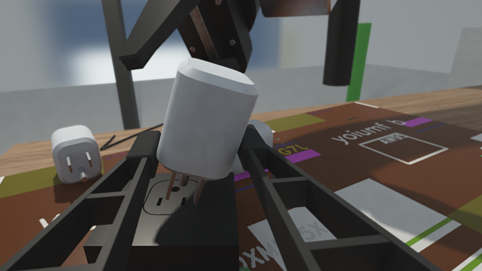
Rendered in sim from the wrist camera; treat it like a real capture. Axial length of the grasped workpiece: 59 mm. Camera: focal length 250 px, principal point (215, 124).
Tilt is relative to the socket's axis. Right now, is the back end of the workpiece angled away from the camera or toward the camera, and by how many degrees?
Toward the camera, 4 degrees
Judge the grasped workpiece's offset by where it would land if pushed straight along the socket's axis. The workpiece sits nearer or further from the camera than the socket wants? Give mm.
Nearer, 15.6 mm.
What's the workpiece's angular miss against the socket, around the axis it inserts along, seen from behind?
7 degrees counterclockwise
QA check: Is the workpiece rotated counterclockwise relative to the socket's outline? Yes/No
Yes
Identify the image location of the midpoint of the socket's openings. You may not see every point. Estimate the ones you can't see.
(173, 195)
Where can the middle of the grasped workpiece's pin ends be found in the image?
(181, 191)
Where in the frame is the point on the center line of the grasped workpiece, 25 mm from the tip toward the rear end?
(195, 145)
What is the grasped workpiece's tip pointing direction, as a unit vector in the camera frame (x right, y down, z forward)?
[-0.29, 0.90, 0.33]
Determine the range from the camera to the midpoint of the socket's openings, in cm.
14.3 cm
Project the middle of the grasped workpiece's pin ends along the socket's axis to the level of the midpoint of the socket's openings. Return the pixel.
(184, 212)
